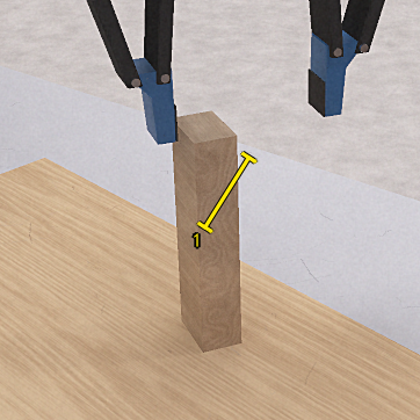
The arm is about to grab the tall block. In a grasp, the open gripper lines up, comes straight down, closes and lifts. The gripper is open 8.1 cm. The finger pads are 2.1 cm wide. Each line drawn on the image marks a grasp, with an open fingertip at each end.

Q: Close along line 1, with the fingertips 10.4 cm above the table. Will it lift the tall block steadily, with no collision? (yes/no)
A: no
